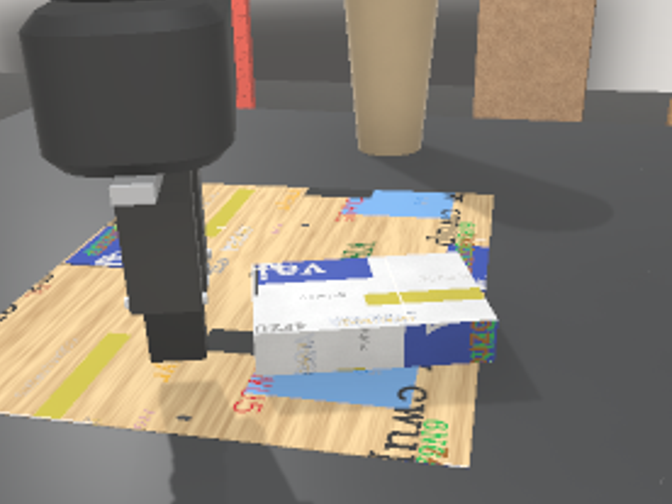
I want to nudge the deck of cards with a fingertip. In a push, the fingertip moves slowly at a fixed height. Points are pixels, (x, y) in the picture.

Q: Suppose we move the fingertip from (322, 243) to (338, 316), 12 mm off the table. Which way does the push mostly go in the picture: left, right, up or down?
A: down

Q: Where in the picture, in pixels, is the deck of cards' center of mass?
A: (364, 309)

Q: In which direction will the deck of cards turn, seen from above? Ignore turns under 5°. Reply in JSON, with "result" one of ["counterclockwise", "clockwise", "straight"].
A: {"result": "counterclockwise"}
